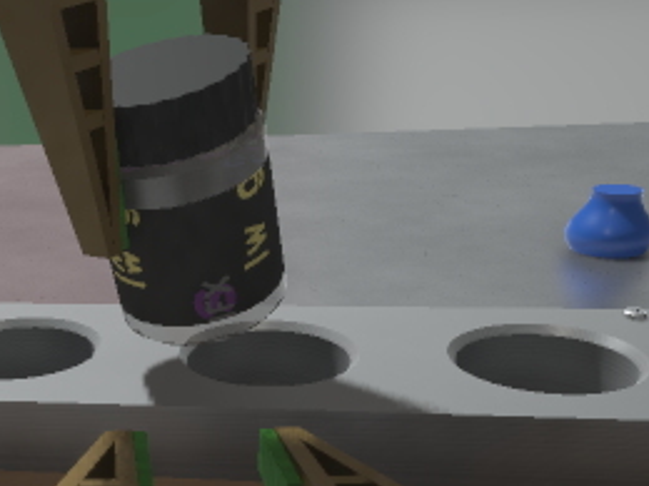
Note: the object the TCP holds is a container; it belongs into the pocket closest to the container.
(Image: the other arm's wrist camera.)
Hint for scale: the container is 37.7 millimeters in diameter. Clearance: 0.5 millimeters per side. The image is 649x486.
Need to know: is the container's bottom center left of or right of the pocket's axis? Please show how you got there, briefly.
Bottom at [204, 303], pocket at [268, 351]
Gap along the axis ≈ 14.3 mm
Pushed straight in, it lands at [205, 361]
Its miss has a component of 62.6 px left
Scale that way ≈ 4.23 px/mm
Offset = 62.6 / 4.23 = 14.8 mm
So: Left
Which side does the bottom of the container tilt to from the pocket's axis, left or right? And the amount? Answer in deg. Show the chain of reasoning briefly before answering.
Bottom at [204, 303]
50 mm back along its center line: [163, 91]
If it were straight, that would be at [203, 73]
The difference has a component of 37.4 px left
At about 4.93 px/mm, that's 37.4 / 4.93 = 7.6 mm
Its rear end leans asin(7.6 / 50) = 9° that way, so its bottom points right
So: 9° right
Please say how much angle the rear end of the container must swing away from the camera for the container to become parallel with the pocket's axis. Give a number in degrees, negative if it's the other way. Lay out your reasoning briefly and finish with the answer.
If it were straight, the container would be seen about 71° from end-on
It's seen about 59° from end-on
Its rear end leans 71 - 59 = 12° closer to the camera, so its bottom points farther from the camera
So: +12
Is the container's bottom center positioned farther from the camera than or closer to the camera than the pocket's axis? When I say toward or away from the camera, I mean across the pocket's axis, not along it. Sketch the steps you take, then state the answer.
Bottom at [204, 303], pocket at [268, 351]
Gap along the axis ≈ 14.3 mm
Pushed straight in, it lands at [205, 361]
Its miss has a component of 10.1 px closer to the camera
Scale that way ≈ 1.58 px/mm
Offset = 10.1 / 1.58 = 6.4 mm
So: Closer
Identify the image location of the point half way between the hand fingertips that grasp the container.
[175, 216]
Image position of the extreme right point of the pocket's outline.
[350, 350]
